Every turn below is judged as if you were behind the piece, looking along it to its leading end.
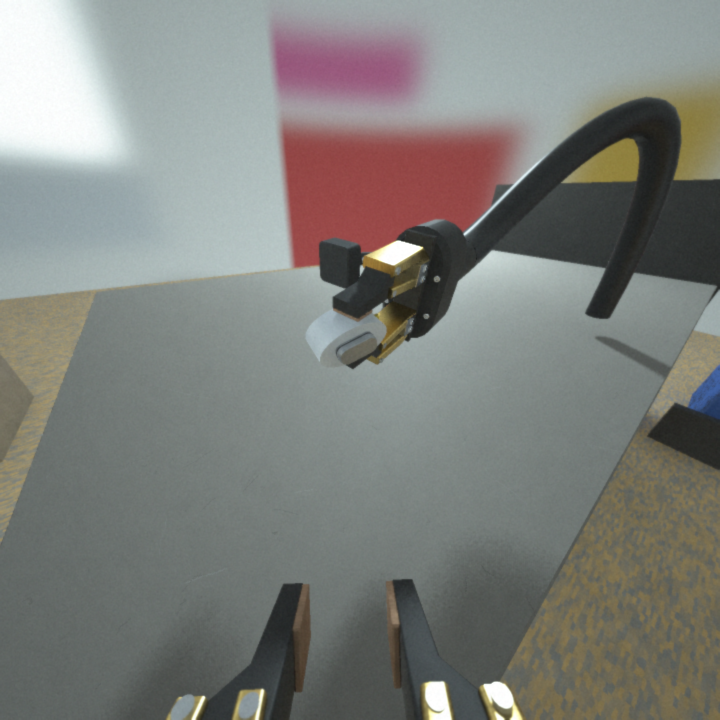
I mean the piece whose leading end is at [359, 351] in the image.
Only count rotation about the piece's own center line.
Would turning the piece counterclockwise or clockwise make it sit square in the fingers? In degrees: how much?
16° counterclockwise
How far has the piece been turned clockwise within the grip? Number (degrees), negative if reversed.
16
